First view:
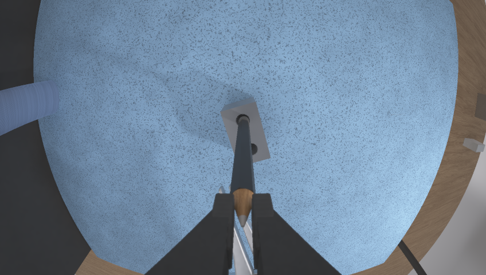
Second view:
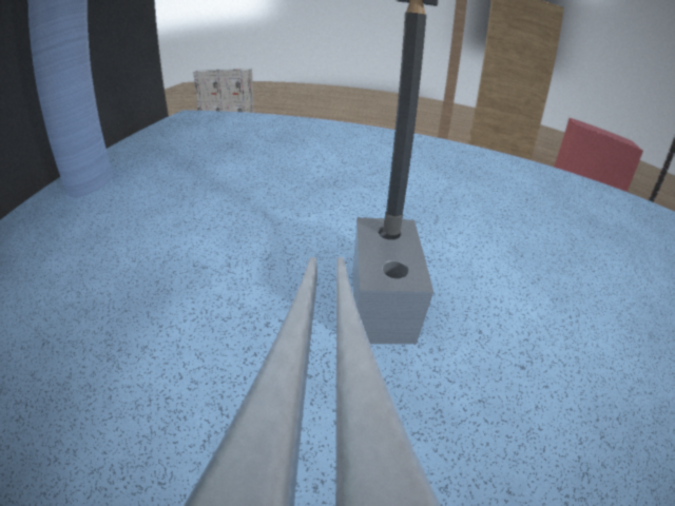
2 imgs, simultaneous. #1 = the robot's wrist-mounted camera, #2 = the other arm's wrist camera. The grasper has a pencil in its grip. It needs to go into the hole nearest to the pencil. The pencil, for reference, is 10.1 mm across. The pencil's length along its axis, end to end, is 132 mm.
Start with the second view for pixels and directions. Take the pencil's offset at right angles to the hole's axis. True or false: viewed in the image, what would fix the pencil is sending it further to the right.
False
